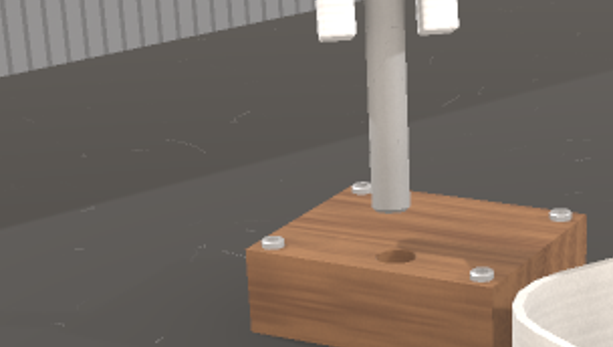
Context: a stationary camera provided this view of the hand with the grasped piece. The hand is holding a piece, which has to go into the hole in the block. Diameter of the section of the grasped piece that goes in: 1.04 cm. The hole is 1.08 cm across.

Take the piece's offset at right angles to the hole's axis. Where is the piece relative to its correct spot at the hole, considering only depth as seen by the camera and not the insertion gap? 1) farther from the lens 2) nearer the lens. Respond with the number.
1
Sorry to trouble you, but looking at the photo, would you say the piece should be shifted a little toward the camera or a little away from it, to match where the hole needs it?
toward
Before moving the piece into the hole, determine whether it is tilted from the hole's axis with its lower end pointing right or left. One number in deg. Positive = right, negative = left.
0
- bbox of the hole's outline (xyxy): [376, 249, 416, 263]
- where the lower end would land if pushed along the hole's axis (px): (392, 240)
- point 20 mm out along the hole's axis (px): (393, 184)
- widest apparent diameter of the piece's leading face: 30 px
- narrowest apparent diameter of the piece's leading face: 6 px
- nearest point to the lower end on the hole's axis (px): (395, 225)
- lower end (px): (391, 210)
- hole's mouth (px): (396, 256)
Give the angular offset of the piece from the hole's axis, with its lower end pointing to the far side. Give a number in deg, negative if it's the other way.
-8
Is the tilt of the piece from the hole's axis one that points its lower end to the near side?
yes
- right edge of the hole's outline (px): (416, 255)
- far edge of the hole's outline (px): (396, 249)
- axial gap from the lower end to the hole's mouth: 9 mm
